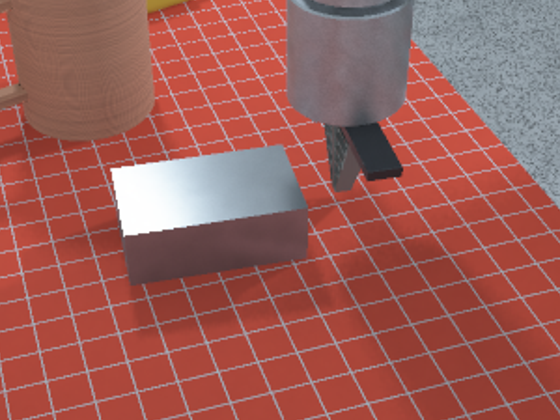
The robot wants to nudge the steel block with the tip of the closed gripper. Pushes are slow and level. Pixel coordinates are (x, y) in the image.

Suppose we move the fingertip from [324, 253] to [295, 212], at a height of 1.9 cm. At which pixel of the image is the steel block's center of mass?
[208, 213]

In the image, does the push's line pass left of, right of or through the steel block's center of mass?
Right of it

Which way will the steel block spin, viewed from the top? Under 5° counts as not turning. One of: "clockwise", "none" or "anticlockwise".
anticlockwise
